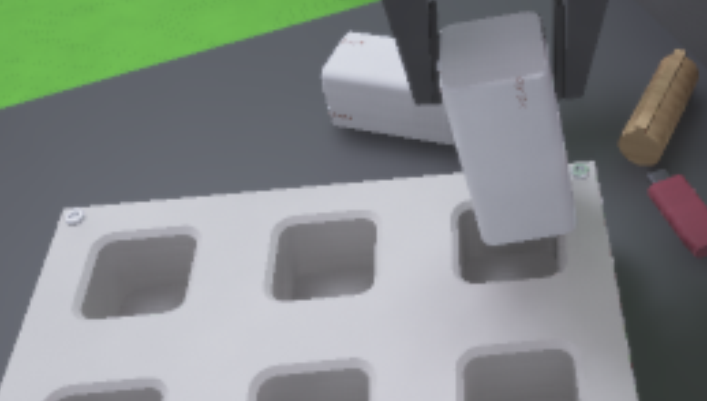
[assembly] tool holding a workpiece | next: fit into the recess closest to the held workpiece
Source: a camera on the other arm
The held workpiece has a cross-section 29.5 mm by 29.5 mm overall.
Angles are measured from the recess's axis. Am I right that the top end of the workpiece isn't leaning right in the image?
Yes
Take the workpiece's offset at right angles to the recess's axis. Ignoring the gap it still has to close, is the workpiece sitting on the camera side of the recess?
No
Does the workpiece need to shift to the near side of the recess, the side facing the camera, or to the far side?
near
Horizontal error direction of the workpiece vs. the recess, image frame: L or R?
R
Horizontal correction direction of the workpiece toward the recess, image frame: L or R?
L
